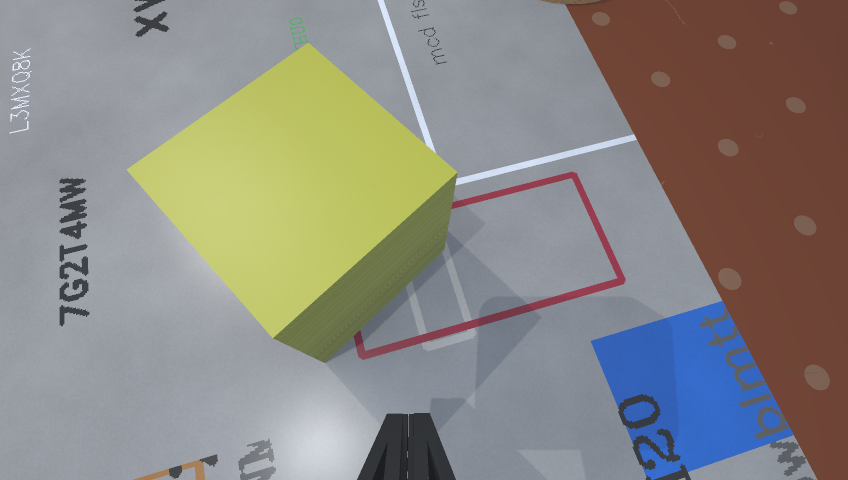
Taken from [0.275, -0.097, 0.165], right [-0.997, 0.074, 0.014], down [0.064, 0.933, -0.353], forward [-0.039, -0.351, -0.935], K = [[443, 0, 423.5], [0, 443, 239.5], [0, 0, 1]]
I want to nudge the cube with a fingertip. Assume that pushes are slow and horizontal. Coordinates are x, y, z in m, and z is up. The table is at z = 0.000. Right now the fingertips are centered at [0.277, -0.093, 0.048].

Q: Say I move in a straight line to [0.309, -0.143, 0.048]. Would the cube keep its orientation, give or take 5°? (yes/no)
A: no

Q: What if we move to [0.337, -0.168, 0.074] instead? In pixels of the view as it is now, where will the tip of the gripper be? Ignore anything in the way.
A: [142, 114]

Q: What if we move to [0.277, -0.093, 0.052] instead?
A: [408, 423]
